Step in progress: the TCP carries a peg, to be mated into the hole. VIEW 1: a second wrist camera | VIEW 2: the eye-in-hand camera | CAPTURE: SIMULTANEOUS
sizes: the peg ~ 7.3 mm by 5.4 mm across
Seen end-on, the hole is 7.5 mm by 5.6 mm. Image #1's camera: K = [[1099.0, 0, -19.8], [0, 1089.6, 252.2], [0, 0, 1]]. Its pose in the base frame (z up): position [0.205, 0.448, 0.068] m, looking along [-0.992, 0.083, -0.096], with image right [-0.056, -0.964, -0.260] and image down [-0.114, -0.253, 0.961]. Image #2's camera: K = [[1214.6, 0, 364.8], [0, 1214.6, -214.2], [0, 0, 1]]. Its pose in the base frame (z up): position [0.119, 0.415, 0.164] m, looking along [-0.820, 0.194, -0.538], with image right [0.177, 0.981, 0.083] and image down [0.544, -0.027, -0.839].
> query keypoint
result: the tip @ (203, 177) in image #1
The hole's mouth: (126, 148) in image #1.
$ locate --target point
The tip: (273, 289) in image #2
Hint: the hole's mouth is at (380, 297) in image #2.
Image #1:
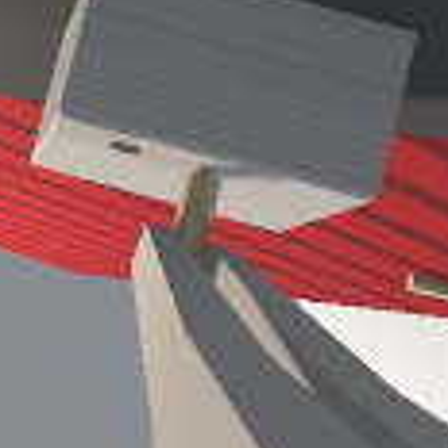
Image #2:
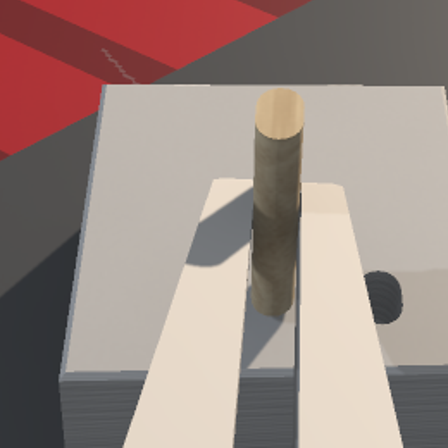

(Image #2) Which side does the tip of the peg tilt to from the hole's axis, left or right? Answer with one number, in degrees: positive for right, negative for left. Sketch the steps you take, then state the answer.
Tip at (273, 289)
30 mm back along its center line: (279, 123)
If it were straight, that would be at (284, 123)
The difference has a component of 4.9 px left
At about 9.0 px/mm, that's 4.9 / 9.0 = 0.5 mm
Its rear end leans asin(0.5 / 30) = 1° that way, so its tip points right
So: +1
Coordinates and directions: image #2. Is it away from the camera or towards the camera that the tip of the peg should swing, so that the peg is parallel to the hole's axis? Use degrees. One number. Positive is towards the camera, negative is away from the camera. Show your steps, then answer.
If it were straight, the peg would be seen about 35° from end-on
It's seen about 35° from end-on
Its rear end leans 35 - 35 = 0°
So: 0
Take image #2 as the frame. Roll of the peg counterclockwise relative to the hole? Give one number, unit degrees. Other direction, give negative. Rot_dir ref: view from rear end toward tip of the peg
-3
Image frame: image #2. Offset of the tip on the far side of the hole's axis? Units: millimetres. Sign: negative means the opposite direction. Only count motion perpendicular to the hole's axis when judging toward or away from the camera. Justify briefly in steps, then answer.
Image #2: tip at (273, 289), hole at (380, 297)
Image #1: tip at (203, 177), hole at (126, 148)
Let g be the gap along the axis, d the offset away from image #2's camera, and s the offset to the right in image #2
s ≈ -13.4 mm
In image #2 it looks -1.3 mm out along the axis: 0.57 g + 0.82 d + 0.06 s = -1.3
In image #1 it looks 1.6 mm out along the axis: 0.98 g + 0.21 d - 0.06 s = 1.6
Solving: g = 1.1 mm, d = -1.4 mm
So: -1.4
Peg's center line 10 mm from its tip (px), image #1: (190, 236)
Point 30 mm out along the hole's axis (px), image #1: (79, 325)
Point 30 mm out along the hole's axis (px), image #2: (404, 133)
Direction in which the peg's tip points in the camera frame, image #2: [-0.06, 0.84, 0.54]
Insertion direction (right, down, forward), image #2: [-0.08, 0.84, 0.54]
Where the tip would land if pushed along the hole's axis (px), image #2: (272, 295)
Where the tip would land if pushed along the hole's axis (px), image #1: (205, 170)
